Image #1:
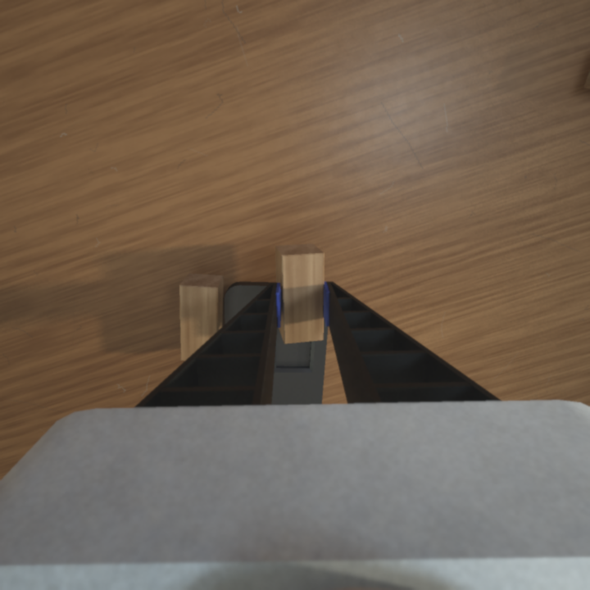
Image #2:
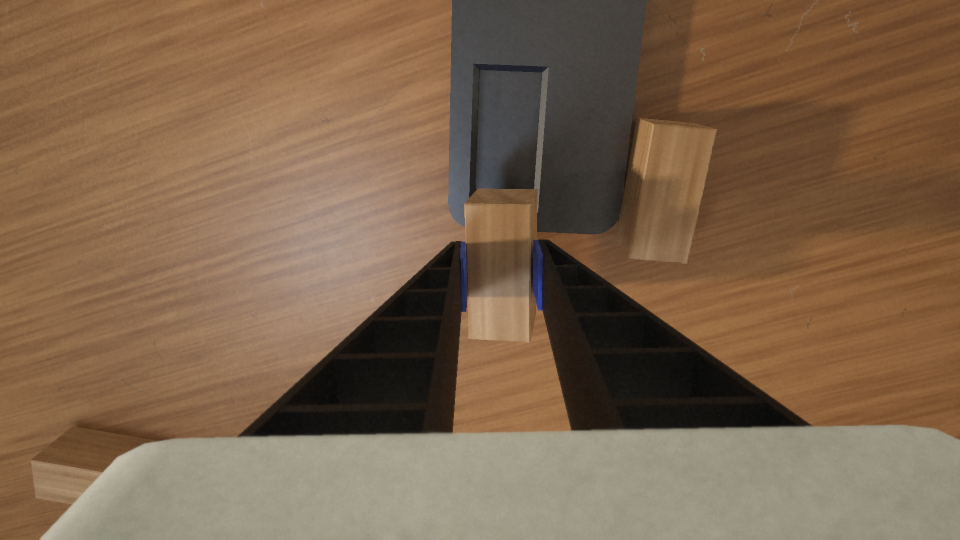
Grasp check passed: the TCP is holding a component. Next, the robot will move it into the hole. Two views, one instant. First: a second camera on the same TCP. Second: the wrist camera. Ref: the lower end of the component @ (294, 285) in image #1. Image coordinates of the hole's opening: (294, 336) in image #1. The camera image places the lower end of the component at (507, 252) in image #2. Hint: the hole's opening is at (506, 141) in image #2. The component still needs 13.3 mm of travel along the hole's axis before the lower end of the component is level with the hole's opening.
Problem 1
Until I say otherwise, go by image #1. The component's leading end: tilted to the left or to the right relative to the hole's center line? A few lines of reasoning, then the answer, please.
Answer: Leading end at (294, 285)
20 mm back along its center line: (301, 296)
If it were straight, that would be at (297, 296)
The difference has a component of 4.5 px to the right
At about 1.93 px/mm, that's 4.5 / 1.93 = 2.3 mm
Its back end leans asin(2.3 / 20) = 7° that way, so its leading end points to the left
Final answer: Left
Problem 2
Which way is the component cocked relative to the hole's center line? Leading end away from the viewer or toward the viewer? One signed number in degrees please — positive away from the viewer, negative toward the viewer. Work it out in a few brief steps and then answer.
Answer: Leading end at (294, 285)
20 mm back along its center line: (301, 296)
If it were straight, that would be at (297, 296)
The difference has a component of 0.8 px away from the viewer
At about 1.83 px/mm, that's 0.8 / 1.83 = 0.4 mm
Its back end leans asin(0.4 / 20) = 1° that way, so its leading end points toward the viewer
Final answer: -1
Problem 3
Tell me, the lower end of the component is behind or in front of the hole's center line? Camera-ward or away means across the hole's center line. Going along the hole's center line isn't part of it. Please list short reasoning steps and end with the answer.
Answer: Leading end at (294, 285), hole at (294, 336)
Gap along the axis ≈ 13.3 mm
Pushed straight in, it lands at (293, 279)
Its miss has a component of 56.9 px toward the viewer
Scale that way ≈ 1.5 px/mm
Offset = 56.9 / 1.5 = 37.9 mm
Final answer: In front
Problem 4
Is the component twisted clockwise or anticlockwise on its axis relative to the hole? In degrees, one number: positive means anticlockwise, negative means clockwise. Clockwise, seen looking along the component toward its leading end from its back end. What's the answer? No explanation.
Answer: 4
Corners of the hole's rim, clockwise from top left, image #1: (278, 300), (314, 301), (309, 369), (276, 369)
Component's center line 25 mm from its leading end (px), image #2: (498, 275)
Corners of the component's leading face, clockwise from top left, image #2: (479, 189), (536, 190), (534, 311), (482, 309)
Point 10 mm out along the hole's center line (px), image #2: (506, 144)
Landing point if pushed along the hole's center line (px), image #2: (508, 242)
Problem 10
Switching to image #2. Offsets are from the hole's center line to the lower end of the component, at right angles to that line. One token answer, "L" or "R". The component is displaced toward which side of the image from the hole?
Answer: R
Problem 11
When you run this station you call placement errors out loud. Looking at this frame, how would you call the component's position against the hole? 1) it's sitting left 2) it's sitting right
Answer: 2
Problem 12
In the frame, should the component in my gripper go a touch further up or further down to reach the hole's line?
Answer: up
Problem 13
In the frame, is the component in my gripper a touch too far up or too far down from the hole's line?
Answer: down
